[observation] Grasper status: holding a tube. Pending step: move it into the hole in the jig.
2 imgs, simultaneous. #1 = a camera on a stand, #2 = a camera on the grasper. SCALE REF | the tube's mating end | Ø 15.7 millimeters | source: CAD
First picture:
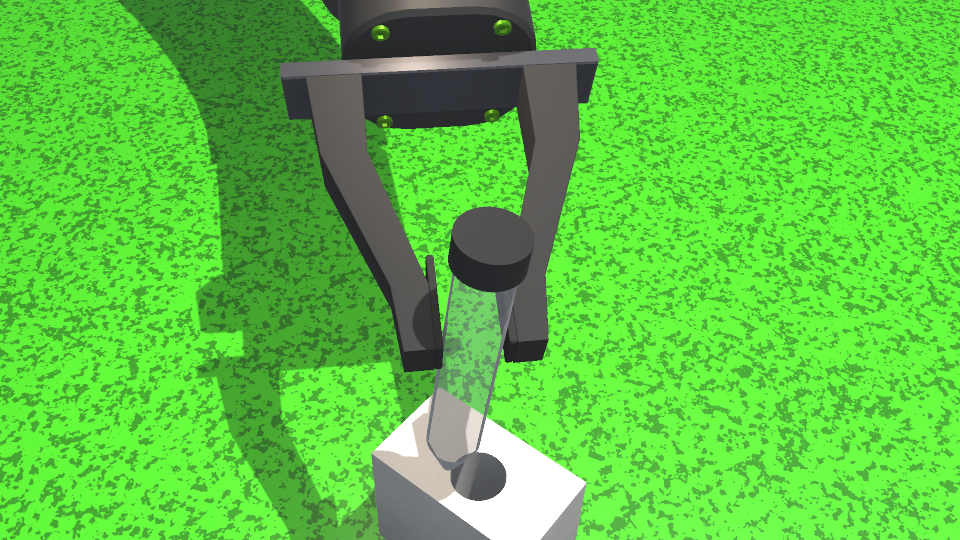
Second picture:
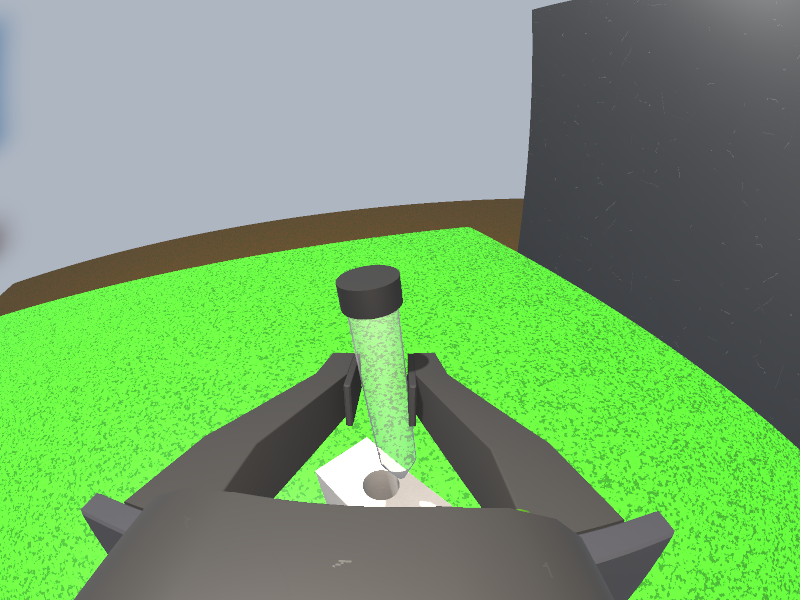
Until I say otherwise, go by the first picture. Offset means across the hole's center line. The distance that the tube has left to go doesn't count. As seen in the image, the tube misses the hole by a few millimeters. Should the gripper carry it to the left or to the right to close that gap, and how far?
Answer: To the right, 9.3 mm
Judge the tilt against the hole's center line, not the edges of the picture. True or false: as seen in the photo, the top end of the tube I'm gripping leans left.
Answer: False
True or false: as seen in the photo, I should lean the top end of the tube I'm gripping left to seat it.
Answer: True
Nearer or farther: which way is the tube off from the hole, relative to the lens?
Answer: Nearer
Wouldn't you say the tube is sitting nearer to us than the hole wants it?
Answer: Yes
